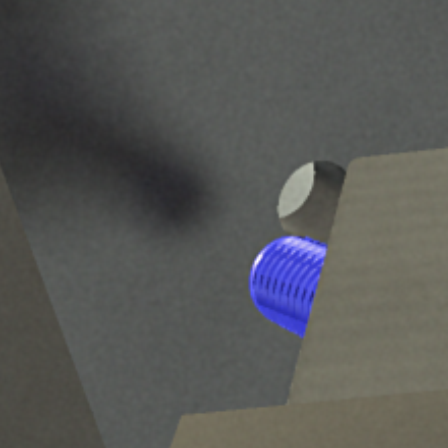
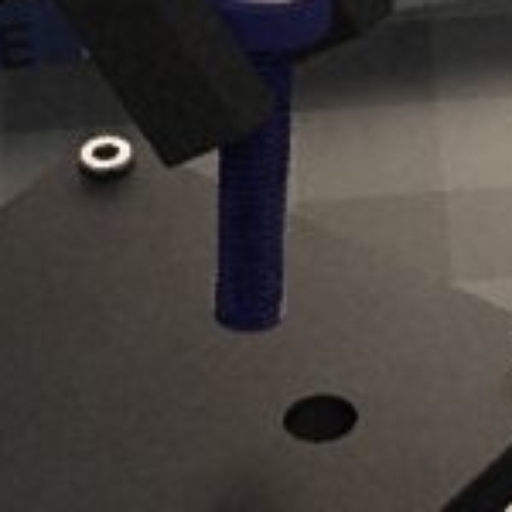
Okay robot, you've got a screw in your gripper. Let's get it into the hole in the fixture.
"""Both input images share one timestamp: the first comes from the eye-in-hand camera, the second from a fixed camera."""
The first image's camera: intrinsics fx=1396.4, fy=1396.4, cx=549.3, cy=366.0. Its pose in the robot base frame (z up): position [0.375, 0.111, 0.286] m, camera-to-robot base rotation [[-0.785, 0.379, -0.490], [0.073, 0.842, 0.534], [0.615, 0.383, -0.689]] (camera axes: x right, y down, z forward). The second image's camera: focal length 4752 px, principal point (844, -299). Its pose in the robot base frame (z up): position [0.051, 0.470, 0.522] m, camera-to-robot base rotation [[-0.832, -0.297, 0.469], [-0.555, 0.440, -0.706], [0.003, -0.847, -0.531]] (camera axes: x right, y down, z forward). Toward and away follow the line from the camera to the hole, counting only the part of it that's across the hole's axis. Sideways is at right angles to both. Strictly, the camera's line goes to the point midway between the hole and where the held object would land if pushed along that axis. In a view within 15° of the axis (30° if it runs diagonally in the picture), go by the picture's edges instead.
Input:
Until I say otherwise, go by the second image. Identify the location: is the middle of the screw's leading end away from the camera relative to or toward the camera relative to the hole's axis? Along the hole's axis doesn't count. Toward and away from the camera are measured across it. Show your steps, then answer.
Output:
The second image: tip at (248, 316), hole at (320, 418)
The first image: tip at (289, 279), hole at (317, 202)
Let g be the gap along the axis, d the offset away from the second image's camera, and s the offset to the right in the second image
s ≈ -7.0 mm
In the second image it looks 11.8 mm out along the axis: 0.76 g + 0.65 d + 0.01 s = 11.8
In the first image it looks 1.3 mm out along the axis: 0.57 g - 0.82 d + 0.02 s = 1.3
Solving: g = 10.7 mm, d = 5.7 mm
Answer: away
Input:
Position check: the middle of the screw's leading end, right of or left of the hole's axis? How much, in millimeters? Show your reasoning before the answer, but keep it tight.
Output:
Tip at (248, 316), hole at (320, 418)
Gap along the axis ≈ 10.7 mm
Pushed straight in, it lands at (254, 391)
Its miss has a component of 63.7 px left
Scale that way ≈ 9.09 px/mm
Offset = 63.7 / 9.09 = 7.0 mm
Answer: left, 7.0 mm
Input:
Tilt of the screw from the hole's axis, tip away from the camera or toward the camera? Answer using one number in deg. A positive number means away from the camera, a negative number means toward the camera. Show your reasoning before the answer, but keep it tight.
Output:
If it were straight, the screw would be seen about 51° from end-on
It's seen about 58° from end-on
Its tail end leans 58 - 51 = 7° away from the camera, so its tip points toward the camera
Answer: -7
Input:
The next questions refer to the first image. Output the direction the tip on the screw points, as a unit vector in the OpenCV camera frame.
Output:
[-0.58, -0.25, 0.77]
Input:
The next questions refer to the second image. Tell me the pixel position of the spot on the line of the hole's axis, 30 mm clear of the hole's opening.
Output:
(305, 203)
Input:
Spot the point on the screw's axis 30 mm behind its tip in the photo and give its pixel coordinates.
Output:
(256, 76)
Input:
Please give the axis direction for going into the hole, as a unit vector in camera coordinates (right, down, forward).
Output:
[0.00, 0.85, 0.53]
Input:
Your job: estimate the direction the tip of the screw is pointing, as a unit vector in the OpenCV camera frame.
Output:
[-0.08, 0.91, 0.40]
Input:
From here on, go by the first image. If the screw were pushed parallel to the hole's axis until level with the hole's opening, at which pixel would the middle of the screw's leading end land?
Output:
(232, 239)
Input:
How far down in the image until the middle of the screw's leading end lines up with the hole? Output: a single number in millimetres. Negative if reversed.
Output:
-7.1
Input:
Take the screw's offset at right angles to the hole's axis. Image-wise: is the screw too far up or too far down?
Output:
Too far down
